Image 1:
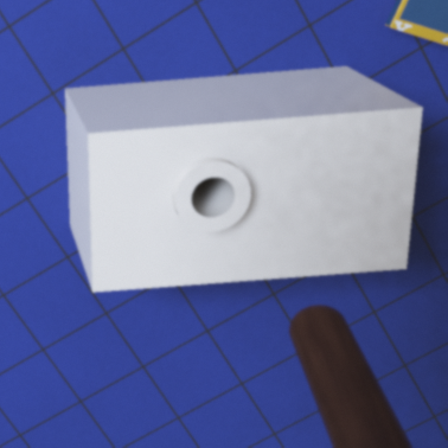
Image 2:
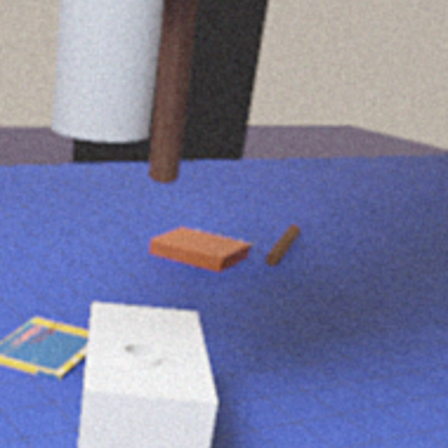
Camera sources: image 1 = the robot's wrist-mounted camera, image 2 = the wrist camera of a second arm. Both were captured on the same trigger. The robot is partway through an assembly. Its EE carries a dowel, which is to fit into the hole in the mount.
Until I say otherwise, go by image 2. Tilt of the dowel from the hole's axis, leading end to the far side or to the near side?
far side
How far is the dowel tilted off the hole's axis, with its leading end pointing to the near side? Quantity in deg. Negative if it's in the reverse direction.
-10
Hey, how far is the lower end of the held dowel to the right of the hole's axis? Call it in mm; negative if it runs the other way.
1
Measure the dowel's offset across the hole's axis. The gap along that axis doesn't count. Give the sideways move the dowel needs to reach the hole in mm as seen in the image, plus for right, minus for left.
-1 mm
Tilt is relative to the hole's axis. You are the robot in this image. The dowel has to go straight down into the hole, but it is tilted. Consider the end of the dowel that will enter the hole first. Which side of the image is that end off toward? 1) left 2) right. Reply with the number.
2
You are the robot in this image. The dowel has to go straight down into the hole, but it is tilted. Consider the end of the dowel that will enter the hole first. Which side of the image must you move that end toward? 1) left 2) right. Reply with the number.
1
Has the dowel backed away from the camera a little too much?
Yes
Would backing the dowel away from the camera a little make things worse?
Yes
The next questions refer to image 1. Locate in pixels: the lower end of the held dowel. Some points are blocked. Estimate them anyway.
x=317, y=327
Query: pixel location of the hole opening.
x=213, y=197
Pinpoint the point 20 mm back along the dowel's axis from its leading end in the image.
x=366, y=435
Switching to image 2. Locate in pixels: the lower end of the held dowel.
x=163, y=178
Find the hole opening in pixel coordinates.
x=138, y=349
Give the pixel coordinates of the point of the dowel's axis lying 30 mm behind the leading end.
x=178, y=16
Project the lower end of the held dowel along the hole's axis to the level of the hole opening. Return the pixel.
x=141, y=348
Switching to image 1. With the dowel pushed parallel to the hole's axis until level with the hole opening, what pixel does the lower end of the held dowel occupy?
x=218, y=201
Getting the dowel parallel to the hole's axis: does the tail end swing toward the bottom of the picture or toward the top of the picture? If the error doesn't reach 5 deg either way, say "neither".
neither
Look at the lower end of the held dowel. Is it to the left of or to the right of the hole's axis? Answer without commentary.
right
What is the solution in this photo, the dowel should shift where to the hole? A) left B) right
A
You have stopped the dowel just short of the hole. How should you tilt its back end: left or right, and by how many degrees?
Right, 10°
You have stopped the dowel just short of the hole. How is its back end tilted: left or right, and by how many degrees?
Left, 10°
